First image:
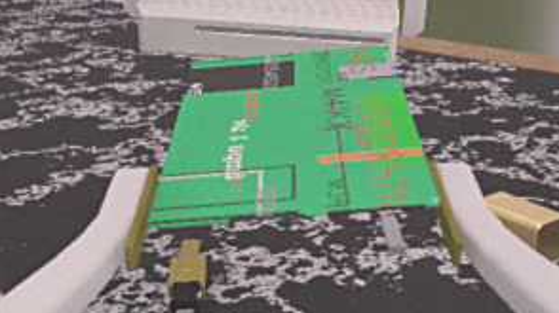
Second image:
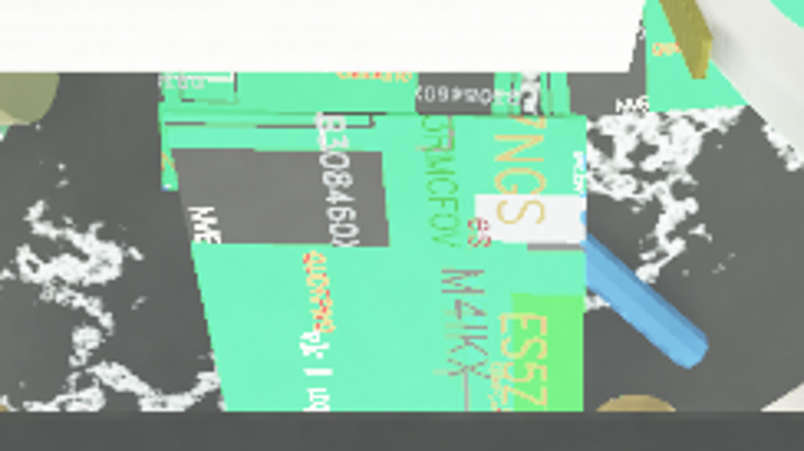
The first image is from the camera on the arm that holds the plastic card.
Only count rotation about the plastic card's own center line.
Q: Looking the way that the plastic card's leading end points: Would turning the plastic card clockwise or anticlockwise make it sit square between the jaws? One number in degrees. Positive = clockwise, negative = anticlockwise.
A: 4

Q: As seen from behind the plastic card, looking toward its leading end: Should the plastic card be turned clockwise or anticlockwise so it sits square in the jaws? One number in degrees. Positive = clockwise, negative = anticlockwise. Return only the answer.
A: 4

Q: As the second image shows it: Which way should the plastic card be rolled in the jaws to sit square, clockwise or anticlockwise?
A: anticlockwise

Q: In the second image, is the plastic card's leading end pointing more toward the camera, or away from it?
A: toward
